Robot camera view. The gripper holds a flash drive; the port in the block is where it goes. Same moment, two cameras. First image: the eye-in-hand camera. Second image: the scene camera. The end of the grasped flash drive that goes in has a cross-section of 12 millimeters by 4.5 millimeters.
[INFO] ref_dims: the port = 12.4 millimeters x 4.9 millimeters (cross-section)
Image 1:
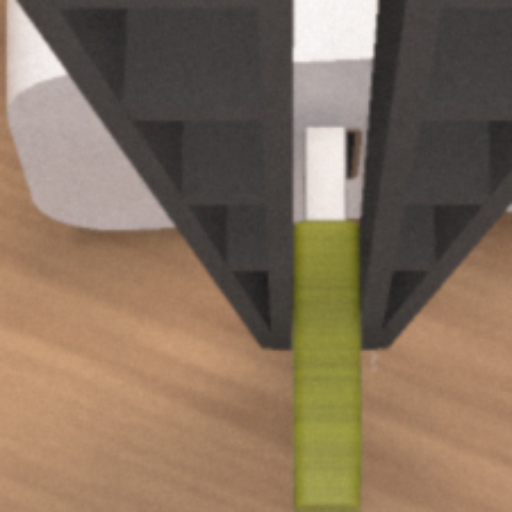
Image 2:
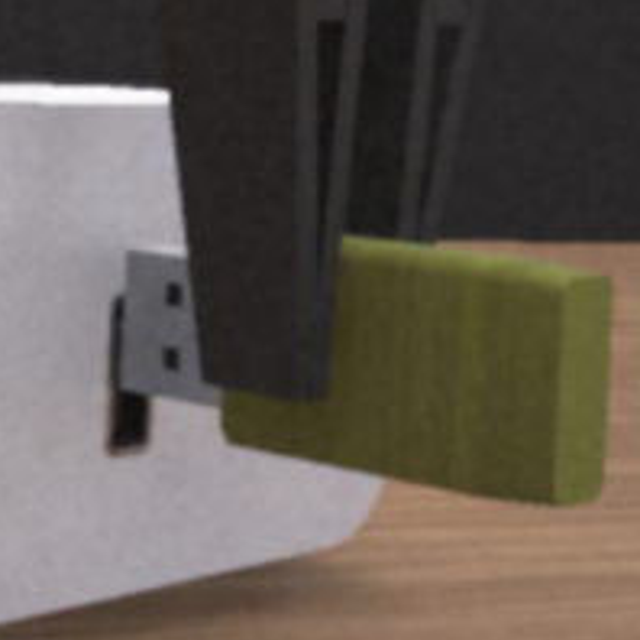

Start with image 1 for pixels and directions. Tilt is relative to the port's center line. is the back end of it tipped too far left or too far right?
left

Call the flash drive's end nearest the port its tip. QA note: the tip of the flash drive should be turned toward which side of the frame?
Left

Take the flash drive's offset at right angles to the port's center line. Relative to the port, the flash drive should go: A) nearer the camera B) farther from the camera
B

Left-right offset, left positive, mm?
0.8 mm

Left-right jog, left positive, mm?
-0.8 mm
